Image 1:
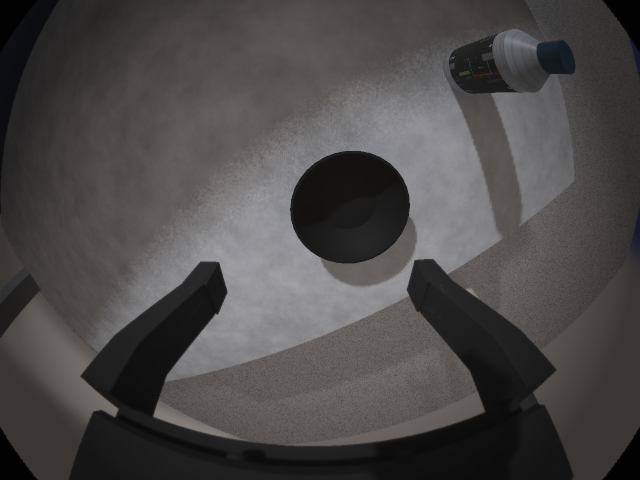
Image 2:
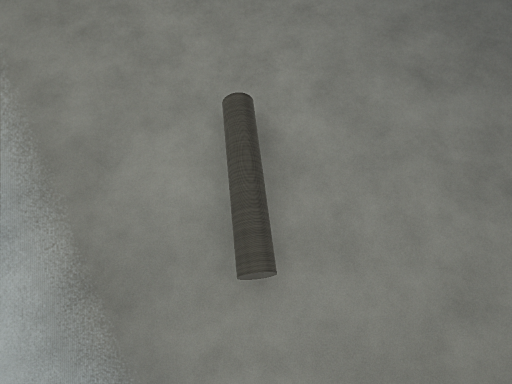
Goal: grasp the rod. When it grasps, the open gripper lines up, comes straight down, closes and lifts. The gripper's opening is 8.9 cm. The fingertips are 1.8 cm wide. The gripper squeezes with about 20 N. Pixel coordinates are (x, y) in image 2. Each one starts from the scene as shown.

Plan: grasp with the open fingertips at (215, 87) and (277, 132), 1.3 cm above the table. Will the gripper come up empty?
Yes.

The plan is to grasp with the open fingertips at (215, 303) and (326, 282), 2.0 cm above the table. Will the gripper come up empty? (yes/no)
yes

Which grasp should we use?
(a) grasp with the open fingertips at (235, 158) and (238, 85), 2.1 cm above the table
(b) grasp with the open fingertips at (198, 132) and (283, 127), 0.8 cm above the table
(b)

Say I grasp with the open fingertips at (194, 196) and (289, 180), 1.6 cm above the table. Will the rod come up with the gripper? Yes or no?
Yes

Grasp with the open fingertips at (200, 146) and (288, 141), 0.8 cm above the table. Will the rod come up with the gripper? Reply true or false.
true

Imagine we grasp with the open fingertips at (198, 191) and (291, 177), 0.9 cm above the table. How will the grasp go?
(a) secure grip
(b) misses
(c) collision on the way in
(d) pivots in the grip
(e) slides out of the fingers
a
